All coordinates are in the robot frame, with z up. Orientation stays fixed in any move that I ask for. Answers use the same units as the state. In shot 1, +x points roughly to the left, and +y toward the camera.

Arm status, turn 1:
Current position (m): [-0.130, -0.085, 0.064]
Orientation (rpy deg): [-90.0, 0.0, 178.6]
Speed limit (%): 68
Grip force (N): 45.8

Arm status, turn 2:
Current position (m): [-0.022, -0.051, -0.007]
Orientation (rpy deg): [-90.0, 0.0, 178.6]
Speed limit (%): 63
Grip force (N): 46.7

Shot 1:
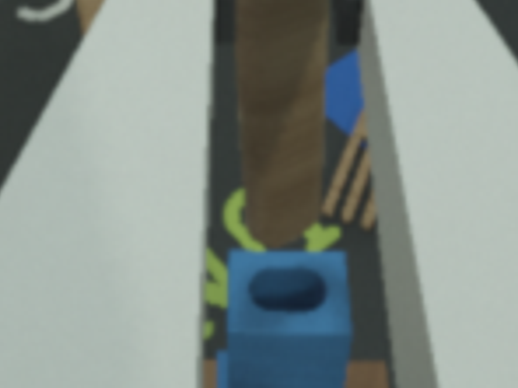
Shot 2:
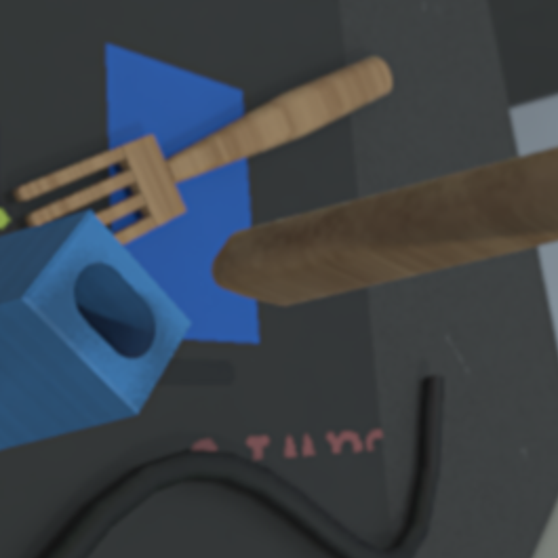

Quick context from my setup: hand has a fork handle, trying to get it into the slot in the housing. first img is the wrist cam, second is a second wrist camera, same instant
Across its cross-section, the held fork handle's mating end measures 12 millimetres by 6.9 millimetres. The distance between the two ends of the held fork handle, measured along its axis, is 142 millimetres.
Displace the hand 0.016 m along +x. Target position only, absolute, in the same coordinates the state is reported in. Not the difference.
[-0.006, -0.051, -0.007]
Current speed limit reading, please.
63%
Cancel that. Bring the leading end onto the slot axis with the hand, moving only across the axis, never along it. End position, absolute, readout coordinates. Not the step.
[-0.024, -0.053, -0.007]
